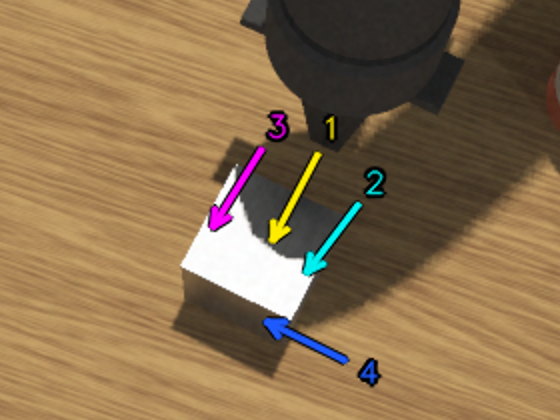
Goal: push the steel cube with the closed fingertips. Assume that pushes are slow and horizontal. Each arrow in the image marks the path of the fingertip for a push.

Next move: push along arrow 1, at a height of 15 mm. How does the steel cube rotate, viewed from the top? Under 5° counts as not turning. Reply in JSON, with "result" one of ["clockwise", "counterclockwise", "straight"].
{"result": "straight"}
